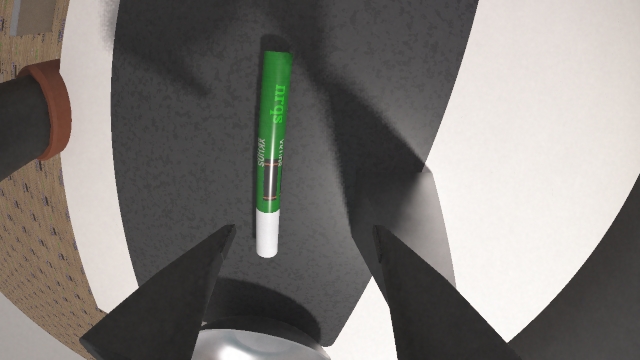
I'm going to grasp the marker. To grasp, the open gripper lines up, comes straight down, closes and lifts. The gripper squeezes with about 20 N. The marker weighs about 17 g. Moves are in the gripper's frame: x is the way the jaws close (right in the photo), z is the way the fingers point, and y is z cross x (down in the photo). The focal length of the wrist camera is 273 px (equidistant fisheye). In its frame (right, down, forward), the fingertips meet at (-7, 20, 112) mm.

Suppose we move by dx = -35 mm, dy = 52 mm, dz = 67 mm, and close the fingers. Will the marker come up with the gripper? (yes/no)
yes

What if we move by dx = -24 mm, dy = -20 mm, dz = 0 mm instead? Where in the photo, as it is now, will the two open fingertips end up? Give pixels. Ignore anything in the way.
(176, 186) and (313, 186)

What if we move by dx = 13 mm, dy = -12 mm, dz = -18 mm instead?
(251, 232) and (419, 231)

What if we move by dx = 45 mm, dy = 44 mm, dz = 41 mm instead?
(336, 245) and (424, 242)

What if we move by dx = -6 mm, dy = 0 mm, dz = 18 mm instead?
(234, 206) and (354, 206)

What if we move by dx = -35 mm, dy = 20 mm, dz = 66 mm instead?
(219, 193) and (302, 193)

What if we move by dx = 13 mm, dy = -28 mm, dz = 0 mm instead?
(257, 167) and (412, 166)

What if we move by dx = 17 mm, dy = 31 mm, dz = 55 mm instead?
(292, 216) and (381, 215)
